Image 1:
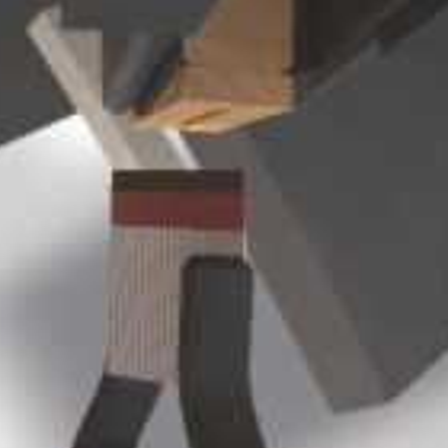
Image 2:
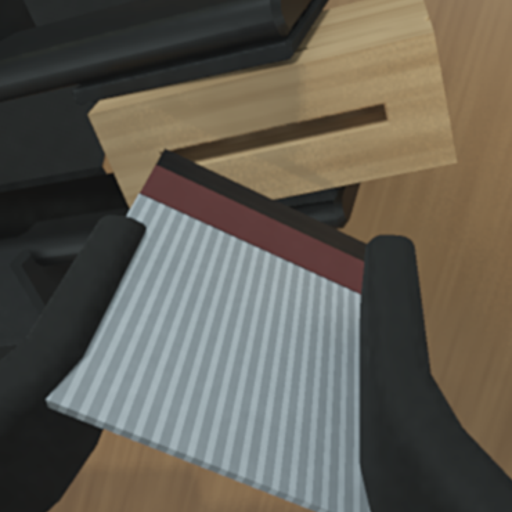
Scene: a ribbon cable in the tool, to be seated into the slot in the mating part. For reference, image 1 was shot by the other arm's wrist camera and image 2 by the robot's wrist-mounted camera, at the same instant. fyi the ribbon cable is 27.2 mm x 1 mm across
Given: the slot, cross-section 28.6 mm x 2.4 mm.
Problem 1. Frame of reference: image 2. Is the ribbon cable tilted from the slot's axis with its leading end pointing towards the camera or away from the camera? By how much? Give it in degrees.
0.0 deg
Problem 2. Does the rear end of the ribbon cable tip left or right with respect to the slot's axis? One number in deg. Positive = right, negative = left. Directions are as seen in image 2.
0.0
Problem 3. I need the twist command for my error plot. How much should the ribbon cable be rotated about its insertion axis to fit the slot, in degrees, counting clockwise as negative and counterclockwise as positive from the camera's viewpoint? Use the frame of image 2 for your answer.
42.0°
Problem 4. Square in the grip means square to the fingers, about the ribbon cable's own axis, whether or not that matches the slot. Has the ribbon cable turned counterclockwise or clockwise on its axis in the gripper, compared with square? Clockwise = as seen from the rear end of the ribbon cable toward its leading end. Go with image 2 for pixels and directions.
Clockwise
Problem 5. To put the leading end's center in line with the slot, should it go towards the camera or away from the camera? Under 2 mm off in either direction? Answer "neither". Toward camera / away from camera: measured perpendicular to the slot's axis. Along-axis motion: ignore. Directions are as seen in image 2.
Towards
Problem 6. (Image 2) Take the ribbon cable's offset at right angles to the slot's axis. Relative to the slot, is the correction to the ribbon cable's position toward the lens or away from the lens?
Toward the lens
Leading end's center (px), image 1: (177,169)
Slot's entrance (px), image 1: (201,118)
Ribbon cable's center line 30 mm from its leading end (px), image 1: (171,346)
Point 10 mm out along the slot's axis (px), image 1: (200,177)
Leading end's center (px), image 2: (271,203)
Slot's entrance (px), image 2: (272,138)
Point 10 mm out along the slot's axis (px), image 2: (262,176)
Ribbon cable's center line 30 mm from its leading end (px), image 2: (229,399)
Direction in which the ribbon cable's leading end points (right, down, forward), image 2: [0.07, -0.50, 0.86]
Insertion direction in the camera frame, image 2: [0.07, -0.50, 0.86]
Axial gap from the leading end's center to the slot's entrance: 8.9 mm
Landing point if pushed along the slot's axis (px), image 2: (279,167)
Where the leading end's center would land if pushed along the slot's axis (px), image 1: (177,116)
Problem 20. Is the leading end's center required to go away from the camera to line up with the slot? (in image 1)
Yes
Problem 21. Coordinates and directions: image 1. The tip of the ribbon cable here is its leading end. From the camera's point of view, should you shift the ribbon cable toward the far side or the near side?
The far side
